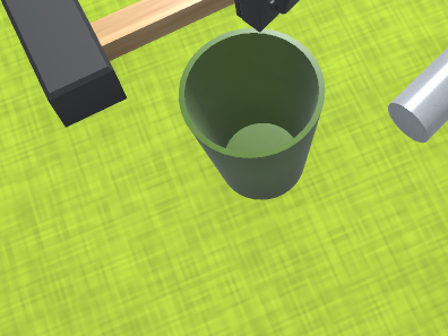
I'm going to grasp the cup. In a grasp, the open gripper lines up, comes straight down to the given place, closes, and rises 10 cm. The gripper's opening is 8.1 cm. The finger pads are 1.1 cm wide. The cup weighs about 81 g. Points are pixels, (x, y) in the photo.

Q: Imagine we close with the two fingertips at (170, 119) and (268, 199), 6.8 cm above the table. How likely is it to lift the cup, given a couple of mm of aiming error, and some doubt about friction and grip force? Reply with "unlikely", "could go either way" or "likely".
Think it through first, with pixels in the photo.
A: Way in: clear.
The fingers overlap it by 3.5 cm from their tips.
They meet a corner or a slope.
That's too steep for friction to hold.
Answer: unlikely
